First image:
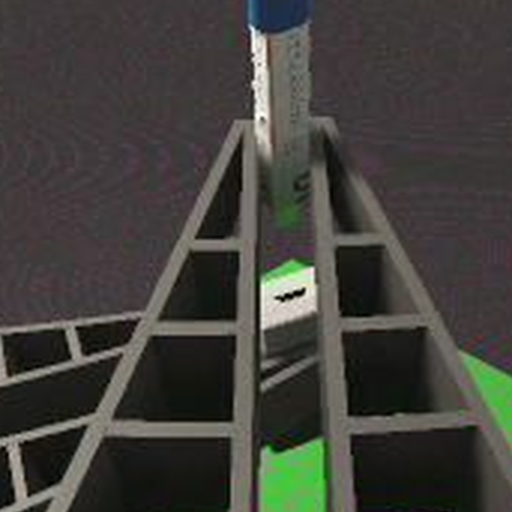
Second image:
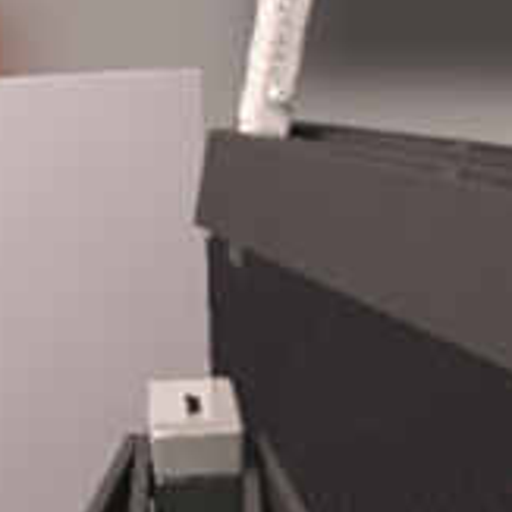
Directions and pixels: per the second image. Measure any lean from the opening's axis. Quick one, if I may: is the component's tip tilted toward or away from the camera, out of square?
Away
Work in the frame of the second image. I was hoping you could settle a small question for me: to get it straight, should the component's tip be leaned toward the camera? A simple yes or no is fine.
Yes
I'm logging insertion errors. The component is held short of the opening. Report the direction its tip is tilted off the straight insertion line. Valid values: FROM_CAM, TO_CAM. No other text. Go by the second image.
FROM_CAM
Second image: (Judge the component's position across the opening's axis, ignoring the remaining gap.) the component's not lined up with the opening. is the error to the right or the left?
to the right
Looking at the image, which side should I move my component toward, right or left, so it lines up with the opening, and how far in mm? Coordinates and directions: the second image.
Left, 6.4 mm
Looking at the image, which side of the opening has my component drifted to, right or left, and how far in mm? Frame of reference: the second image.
Right, 6.4 mm
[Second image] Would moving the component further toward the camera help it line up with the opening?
No
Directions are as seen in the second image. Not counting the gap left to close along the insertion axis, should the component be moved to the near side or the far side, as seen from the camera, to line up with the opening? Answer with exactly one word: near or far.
far
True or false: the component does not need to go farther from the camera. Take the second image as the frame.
False
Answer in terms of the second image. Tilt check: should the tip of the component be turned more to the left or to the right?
right
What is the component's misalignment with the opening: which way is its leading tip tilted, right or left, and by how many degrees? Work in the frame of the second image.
Left, 9.5 degrees
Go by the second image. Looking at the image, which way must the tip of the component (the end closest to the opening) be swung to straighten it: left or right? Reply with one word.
right
